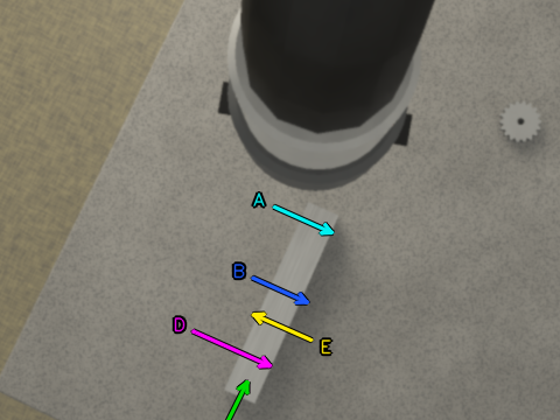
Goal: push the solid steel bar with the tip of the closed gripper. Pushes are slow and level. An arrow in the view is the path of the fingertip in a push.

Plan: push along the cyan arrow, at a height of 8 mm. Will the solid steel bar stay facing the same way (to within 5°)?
No
